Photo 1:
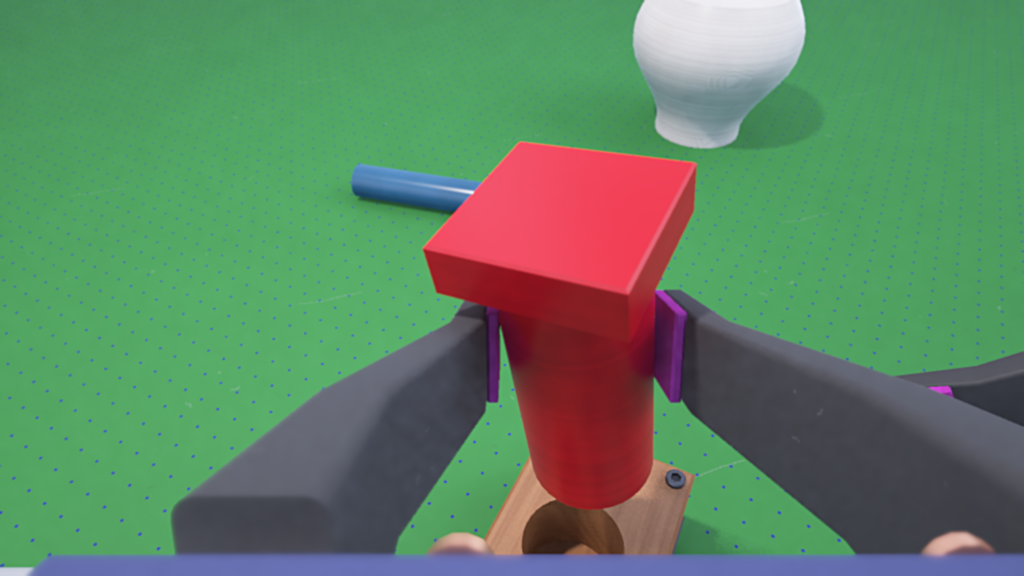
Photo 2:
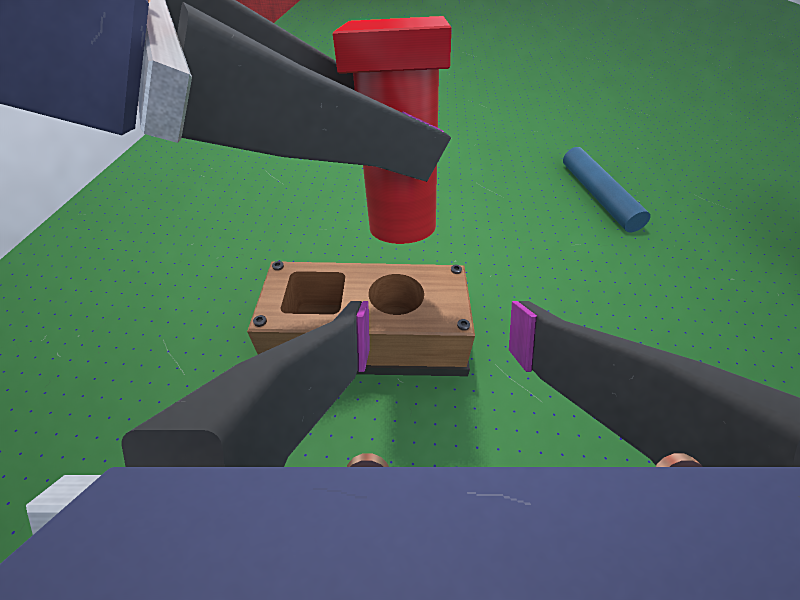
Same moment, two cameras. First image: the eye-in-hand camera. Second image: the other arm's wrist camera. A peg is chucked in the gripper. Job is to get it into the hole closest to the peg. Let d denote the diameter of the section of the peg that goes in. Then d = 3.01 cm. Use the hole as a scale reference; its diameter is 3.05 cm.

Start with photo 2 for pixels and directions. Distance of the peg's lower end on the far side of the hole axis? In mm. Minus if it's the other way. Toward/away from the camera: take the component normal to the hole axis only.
-0.7
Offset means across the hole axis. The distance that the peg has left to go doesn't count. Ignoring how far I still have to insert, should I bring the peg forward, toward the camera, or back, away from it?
I should bring it back.
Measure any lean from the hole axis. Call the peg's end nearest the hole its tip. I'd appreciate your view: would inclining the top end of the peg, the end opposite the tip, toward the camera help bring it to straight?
Yes
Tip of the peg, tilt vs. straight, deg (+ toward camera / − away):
7.7°
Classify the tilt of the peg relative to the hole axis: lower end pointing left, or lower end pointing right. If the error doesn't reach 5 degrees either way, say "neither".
neither
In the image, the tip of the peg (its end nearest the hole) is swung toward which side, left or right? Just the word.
right
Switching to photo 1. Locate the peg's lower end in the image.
(591, 453)
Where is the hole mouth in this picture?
(572, 544)
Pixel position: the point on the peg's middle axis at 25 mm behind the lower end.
(584, 389)
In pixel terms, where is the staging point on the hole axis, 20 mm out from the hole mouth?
(577, 511)
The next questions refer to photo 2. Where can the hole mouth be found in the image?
(396, 293)
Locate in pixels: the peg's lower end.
(402, 226)
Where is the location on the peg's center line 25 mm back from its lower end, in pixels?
(400, 172)
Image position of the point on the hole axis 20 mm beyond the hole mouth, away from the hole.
(396, 266)
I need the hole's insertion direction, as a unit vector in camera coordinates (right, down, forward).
[-0.02, 0.67, 0.74]
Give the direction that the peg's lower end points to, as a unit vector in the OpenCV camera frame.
[0.04, 0.76, 0.65]
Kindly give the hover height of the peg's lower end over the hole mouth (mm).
45.7
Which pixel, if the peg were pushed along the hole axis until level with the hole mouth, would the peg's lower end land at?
(400, 294)
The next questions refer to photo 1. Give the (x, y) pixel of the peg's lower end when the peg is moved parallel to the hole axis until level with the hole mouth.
(578, 539)
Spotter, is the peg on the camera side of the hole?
No
